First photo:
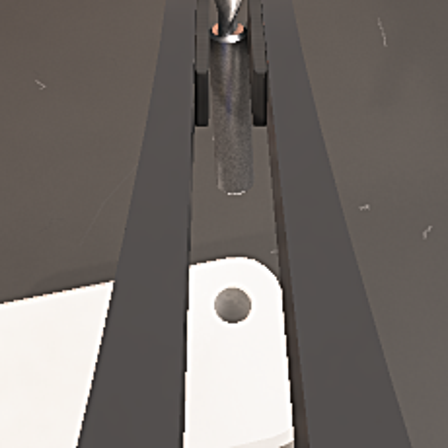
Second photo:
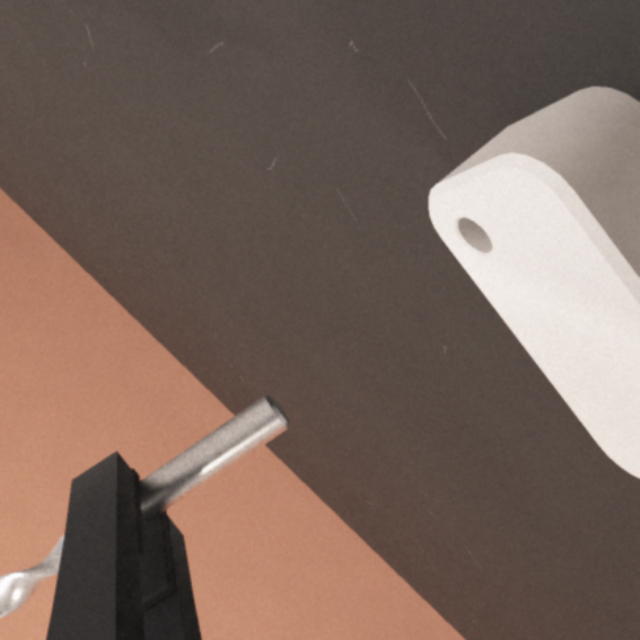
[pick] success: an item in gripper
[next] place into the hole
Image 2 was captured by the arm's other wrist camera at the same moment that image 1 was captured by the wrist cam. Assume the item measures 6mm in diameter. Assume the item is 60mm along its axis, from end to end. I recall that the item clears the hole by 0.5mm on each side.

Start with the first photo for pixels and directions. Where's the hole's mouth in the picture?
(232, 304)

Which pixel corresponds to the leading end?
(235, 184)

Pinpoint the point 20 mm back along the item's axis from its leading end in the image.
(229, 71)

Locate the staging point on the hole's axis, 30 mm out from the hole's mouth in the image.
(234, 209)

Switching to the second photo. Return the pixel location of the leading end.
(280, 409)

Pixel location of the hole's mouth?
(473, 236)

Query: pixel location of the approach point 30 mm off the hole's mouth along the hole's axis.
(328, 355)

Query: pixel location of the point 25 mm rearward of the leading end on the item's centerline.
(146, 500)

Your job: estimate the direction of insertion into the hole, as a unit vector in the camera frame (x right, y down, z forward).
[0.78, -0.62, 0.10]

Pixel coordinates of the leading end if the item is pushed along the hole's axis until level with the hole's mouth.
(487, 237)

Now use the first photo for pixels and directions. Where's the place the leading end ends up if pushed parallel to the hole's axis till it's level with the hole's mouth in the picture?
(232, 322)

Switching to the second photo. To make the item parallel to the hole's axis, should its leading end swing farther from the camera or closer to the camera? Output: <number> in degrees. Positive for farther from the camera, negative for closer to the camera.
+18.7

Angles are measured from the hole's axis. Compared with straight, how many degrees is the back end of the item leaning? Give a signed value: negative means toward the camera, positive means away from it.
+18.7°

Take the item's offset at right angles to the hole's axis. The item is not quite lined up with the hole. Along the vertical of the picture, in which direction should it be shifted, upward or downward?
Upward

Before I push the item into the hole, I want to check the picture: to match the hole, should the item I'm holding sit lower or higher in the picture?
higher

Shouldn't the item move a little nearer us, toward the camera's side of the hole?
No

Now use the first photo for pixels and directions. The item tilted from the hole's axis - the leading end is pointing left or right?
Right

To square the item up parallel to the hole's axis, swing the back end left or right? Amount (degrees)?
3.4° right
